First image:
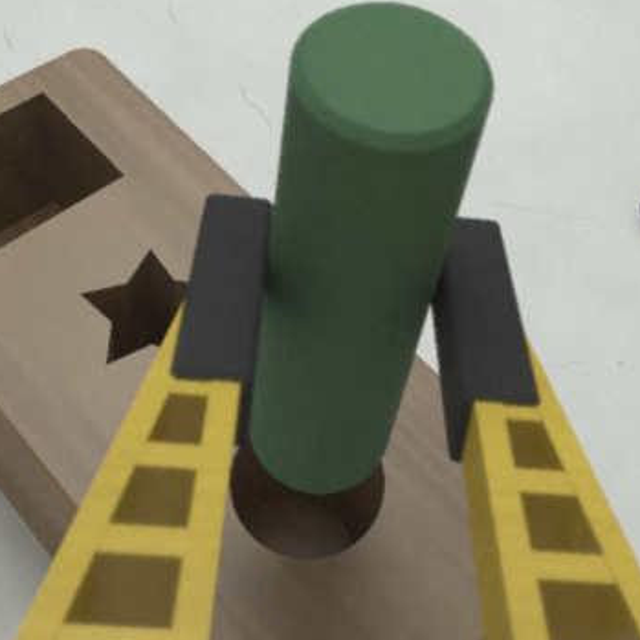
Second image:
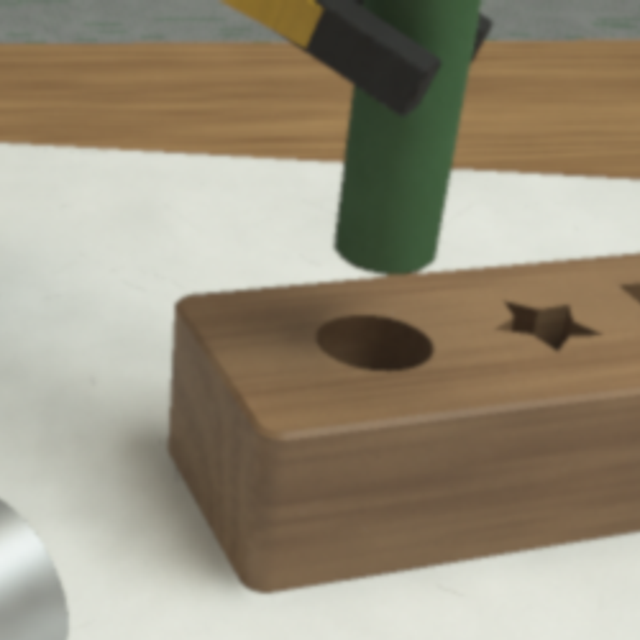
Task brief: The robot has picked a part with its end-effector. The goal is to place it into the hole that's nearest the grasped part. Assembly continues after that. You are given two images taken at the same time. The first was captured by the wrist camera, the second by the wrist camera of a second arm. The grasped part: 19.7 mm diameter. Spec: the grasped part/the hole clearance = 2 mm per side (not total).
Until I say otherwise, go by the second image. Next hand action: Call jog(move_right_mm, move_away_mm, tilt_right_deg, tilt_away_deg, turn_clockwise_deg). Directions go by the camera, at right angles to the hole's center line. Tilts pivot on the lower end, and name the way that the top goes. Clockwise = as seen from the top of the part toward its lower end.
jog(0.8, -0.2, 0, 0, 0)
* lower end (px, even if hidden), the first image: x=319, y=428
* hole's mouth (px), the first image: x=307, y=479
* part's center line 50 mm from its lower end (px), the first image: x=363, y=212
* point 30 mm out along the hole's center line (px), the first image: x=327, y=380
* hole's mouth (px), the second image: x=374, y=342
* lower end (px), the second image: x=383, y=255
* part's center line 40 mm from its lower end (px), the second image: x=416, y=36
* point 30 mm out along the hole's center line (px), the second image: x=397, y=196
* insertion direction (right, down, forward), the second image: [-0.07, 0.77, 0.63]
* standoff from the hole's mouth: 18.2 mm
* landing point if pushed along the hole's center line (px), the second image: x=370, y=341
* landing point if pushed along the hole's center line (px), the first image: x=307, y=484

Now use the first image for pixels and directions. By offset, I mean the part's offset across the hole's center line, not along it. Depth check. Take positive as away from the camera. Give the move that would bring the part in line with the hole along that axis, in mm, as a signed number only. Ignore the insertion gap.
+0.8

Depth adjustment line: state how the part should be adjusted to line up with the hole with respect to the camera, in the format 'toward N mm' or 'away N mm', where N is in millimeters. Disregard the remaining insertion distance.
away 0.8 mm

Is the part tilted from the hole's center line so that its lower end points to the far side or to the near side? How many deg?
0.0 degrees
